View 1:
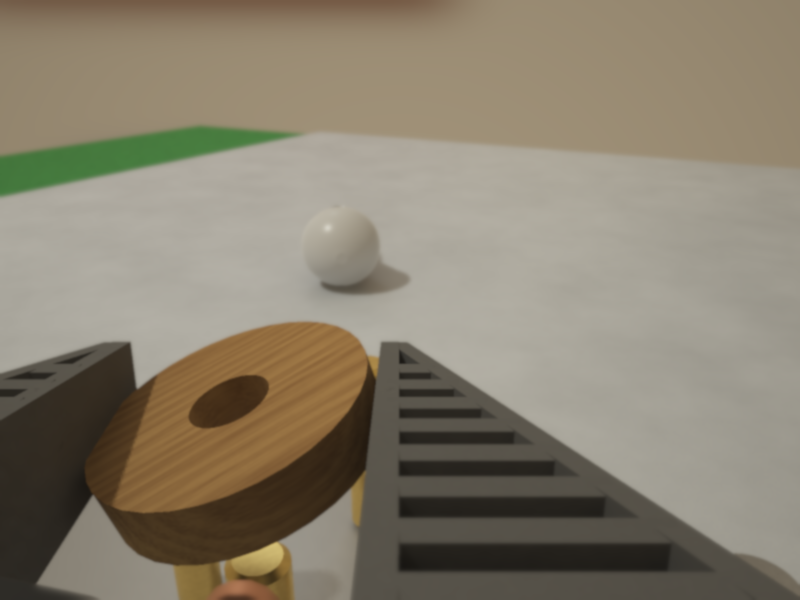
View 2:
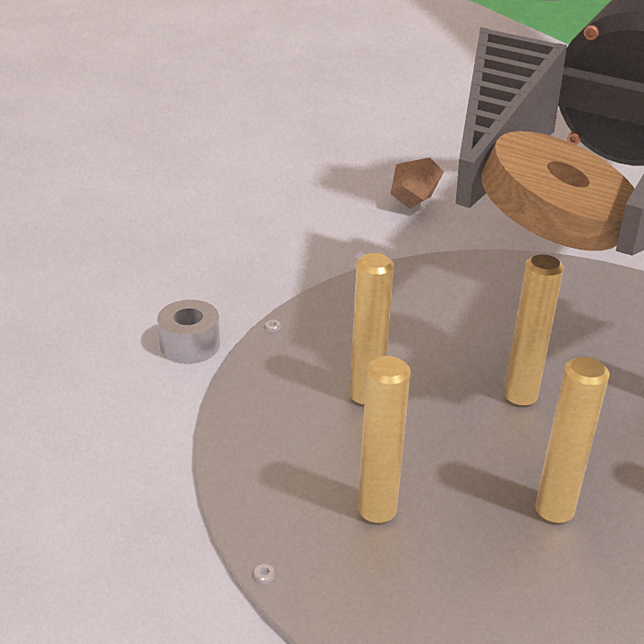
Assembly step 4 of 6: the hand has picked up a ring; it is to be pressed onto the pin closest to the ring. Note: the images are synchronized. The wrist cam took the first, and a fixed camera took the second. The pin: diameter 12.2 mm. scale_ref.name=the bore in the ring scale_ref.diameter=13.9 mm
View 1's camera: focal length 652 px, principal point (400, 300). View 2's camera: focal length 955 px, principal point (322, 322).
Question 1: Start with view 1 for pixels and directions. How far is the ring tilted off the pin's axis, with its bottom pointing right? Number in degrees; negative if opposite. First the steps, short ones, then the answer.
Bottom at (253, 450)
10 mm back along its center line: (231, 404)
If it were straight, that would be at (248, 399)
The difference has a component of 17.8 px left
At about 6.21 px/mm, that's 17.8 / 6.21 = 2.9 mm
Its top leans asin(2.9 / 10) = 17° that way, so its bottom points right
=> 17
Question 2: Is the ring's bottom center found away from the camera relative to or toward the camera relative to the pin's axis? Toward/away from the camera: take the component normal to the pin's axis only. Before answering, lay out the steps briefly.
View 1: bottom at (253, 450), pin at (257, 556)
View 2: bottom at (552, 203), pin at (545, 261)
Let g be the gap along the axis, d the offset away from view 1's camera, and s the offset to the right in view 1
s ≈ 1.2 mm
In view 1 it looks 17.2 mm out along the axis: 0.74 g + 0.67 d = 17.2
In view 2 it looks 18.1 mm out along the axis: 0.86 g - 0.51 d = 18.1
Solving: g = 21.9 mm, d = 1.5 mm
=> Away
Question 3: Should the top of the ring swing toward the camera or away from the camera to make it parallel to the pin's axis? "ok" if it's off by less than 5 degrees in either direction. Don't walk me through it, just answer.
ok
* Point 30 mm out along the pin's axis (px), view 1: (242, 415)
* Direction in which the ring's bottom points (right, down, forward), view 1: [0.27, 0.85, 0.45]
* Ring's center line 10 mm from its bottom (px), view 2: (566, 176)
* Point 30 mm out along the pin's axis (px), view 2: (561, 178)
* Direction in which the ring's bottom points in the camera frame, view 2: [-0.30, 0.74, 0.60]
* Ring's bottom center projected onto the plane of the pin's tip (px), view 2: (541, 263)
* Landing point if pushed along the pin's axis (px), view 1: (263, 549)
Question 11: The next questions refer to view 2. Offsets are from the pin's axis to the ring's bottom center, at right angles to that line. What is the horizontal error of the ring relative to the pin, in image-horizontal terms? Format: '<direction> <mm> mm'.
left 1.2 mm
